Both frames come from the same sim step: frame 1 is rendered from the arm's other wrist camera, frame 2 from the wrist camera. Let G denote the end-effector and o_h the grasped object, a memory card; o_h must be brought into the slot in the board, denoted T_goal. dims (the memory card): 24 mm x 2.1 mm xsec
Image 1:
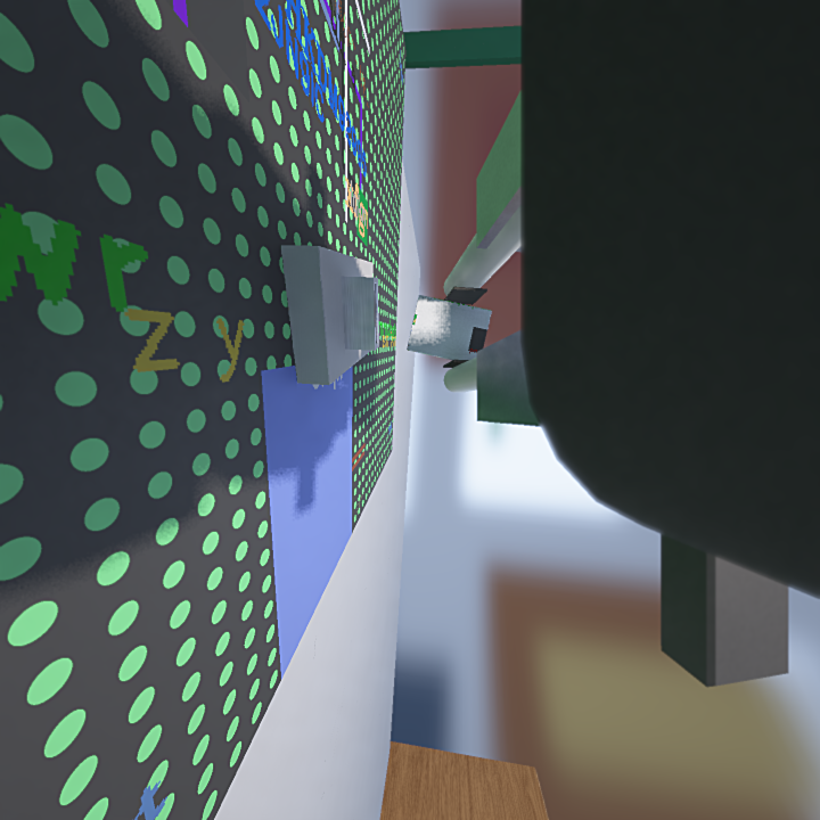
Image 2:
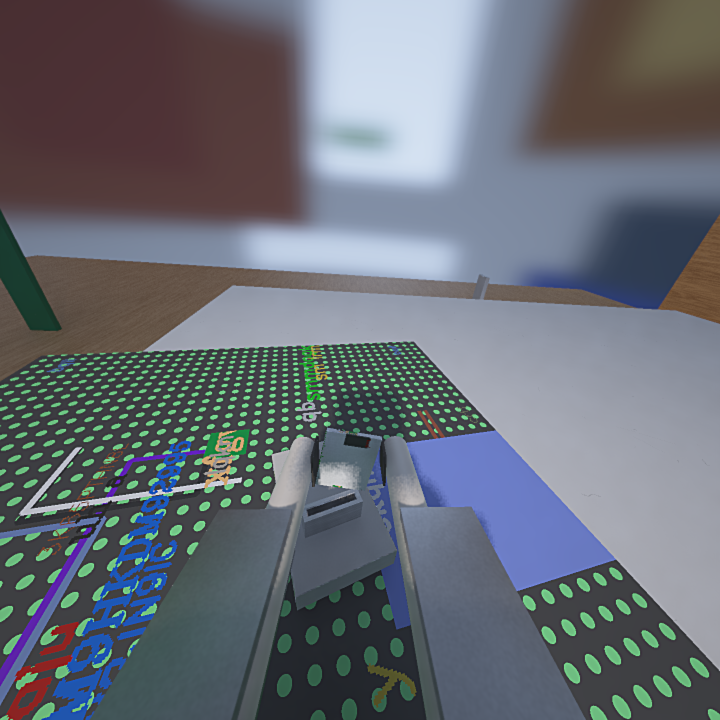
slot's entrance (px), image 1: (376, 314)
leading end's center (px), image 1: (412, 322)
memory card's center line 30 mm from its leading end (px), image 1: (480, 337)
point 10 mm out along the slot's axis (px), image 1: (398, 315)
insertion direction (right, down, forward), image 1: [-0.99, -0.07, 0.10]
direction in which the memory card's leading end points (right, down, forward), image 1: [-0.98, -0.22, 0.02]
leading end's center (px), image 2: (340, 485)
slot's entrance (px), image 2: (332, 503)
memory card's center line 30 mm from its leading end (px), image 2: (353, 437)
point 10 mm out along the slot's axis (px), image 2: (332, 491)
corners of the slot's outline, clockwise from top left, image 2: (306, 509), (354, 492), (356, 498), (308, 515)
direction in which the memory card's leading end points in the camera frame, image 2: [-0.22, 0.88, 0.41]
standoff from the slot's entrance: 17 mm
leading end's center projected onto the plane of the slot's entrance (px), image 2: (338, 506)
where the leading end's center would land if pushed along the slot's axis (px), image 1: (375, 321)
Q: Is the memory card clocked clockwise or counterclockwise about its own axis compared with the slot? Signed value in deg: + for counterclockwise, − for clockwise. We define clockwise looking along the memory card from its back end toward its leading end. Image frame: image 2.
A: -22
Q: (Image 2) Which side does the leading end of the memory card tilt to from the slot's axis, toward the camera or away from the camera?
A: toward
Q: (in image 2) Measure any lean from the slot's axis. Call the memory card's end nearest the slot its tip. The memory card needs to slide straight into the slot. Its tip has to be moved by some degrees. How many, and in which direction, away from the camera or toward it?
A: 4 degrees, away from the camera.
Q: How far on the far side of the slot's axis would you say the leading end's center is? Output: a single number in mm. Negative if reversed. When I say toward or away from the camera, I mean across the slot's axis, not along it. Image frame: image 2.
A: -2
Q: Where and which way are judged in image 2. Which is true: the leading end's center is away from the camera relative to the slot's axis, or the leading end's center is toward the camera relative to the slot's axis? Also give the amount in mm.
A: toward, 2 mm
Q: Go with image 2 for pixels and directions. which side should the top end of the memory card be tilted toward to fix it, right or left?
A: left
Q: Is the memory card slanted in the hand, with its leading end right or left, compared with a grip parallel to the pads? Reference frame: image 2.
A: left
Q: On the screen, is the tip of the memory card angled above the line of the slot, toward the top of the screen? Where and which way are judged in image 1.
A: Yes
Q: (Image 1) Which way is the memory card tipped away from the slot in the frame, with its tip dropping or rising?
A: rising
